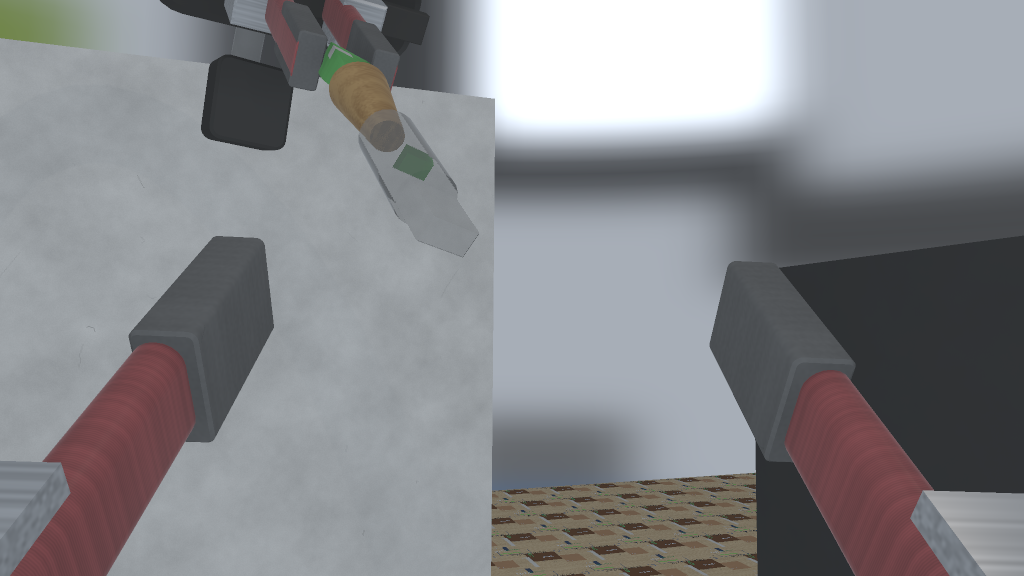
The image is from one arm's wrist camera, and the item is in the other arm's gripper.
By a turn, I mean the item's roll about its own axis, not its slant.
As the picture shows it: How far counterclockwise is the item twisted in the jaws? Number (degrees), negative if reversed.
-14
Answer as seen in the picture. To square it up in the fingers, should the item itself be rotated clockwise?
no
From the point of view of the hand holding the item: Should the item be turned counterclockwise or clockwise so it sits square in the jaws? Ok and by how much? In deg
14° clockwise
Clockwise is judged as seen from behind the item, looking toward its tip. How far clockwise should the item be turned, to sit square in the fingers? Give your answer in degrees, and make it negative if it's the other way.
+14
